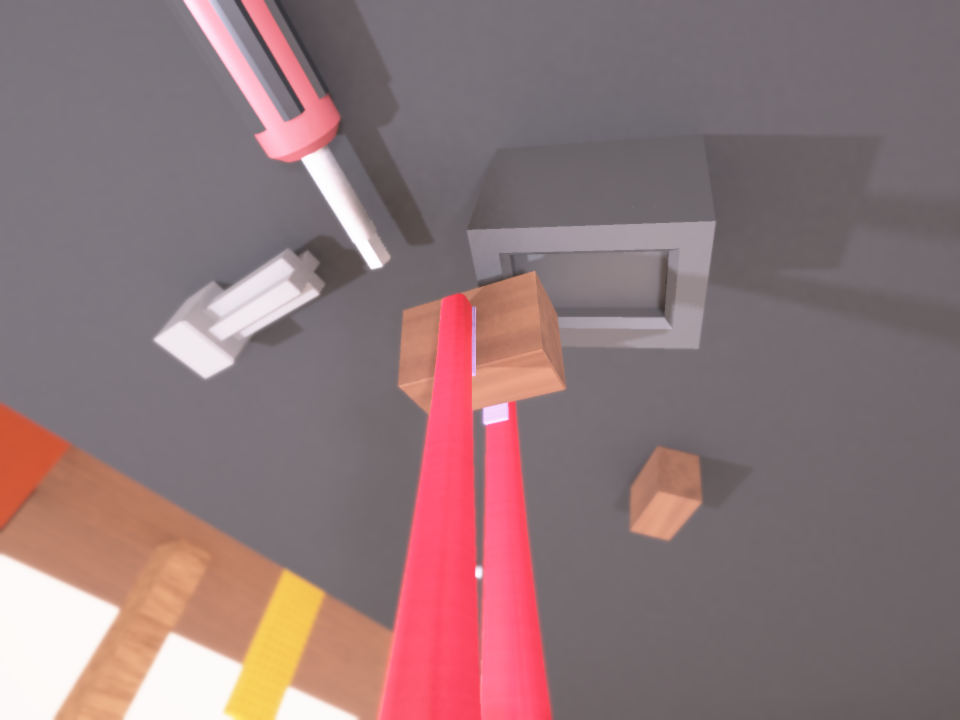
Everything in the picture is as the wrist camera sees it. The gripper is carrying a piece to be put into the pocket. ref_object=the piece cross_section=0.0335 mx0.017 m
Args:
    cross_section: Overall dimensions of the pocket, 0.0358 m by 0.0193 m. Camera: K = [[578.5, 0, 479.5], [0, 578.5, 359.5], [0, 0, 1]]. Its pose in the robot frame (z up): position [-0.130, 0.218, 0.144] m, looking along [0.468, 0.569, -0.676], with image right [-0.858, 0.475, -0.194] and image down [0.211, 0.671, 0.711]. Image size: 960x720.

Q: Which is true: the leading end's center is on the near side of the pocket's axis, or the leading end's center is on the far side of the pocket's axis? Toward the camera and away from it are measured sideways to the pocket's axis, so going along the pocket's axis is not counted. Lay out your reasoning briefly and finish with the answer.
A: Leading end at (480, 311), pocket at (587, 291)
Gap along the axis ≈ 5.3 mm
Pushed straight in, it lands at (485, 297)
Its miss has a component of 24.7 px to the far side
Scale that way ≈ 3.17 px/mm
Offset = 24.7 / 3.17 = 7.8 mm
So: Far side
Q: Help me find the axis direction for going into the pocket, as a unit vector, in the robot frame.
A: [0.00, 0.00, -1.00]
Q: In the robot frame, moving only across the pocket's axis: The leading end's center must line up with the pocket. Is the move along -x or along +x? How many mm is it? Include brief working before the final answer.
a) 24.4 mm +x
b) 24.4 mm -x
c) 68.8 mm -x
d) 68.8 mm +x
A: Move right ≈ 24.1 mm, along [-0.83, 0.56, 0.00]
Move to the far side ≈ -7.8 mm, along [0.56, 0.83, 0.00]
x: 24.1 × -0.83 + -7.8 × 0.56 = -24.4 mm
So: b
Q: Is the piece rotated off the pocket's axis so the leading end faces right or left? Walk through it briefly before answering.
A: Leading end at (480, 311)
20 mm back along its center line: (482, 380)
If it were straight, that would be at (463, 370)
The difference has a component of 20.0 px right
At about 4.48 px/mm, that's 20.0 / 4.48 = 4.5 mm
Its tail end leans asin(4.5 / 20) = 13° that way, so its leading end points left
So: Left
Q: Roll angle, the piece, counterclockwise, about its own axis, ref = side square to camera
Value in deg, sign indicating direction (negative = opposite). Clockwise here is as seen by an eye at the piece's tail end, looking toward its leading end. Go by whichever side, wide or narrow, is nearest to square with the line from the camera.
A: 22
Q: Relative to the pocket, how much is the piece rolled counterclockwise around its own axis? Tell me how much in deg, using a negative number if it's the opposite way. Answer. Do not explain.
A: 13
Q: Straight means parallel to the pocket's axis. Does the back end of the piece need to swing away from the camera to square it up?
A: No
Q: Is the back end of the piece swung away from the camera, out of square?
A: Yes
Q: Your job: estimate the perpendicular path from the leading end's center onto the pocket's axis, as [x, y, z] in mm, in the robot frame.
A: [-24.4, 7.0, 0.0]
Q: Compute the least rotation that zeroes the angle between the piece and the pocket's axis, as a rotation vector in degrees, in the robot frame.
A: [14, 6, 0]
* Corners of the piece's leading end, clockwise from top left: (403, 309), (534, 269), (557, 313), (435, 346)
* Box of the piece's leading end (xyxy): [403, 269, 557, 346]
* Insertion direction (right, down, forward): [0.19, -0.71, 0.68]
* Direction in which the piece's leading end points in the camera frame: [-0.02, -0.83, 0.56]
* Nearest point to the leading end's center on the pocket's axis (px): (585, 306)
